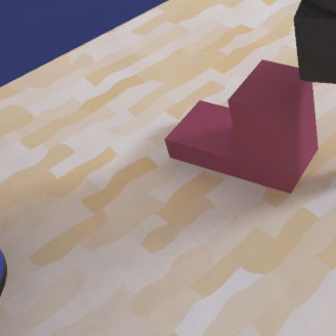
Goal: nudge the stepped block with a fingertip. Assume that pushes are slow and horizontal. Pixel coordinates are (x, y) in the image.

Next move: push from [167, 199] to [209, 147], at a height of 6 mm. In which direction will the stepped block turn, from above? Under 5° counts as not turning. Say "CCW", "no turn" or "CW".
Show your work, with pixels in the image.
In the image, it goes mostly up.
The center of mass is at [258, 129]. Projected to the push's height, it's at [262, 151].
The push's line passes left of the center of mass.
Pushing up, left of the center of mass, turns it clockwise.
Answer: CW
